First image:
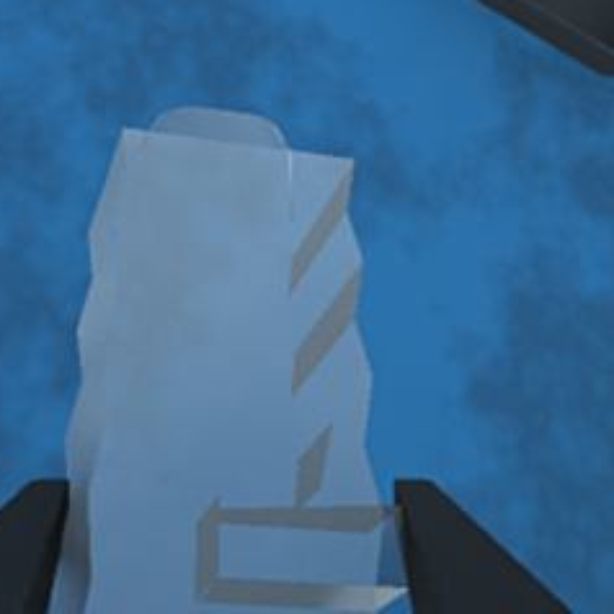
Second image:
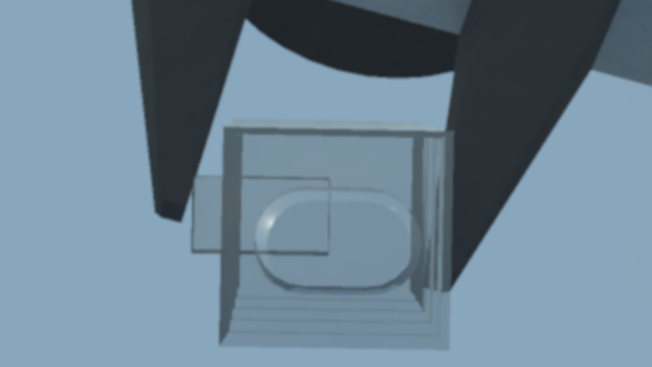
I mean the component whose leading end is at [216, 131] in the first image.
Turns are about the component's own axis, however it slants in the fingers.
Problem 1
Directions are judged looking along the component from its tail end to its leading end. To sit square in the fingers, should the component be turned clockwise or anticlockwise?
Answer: Anticlockwise
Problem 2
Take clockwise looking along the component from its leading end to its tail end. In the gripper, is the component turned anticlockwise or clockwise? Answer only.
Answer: Anticlockwise
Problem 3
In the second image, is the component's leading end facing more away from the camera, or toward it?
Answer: Toward
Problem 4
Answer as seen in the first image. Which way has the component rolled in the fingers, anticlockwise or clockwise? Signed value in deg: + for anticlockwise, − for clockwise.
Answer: -14
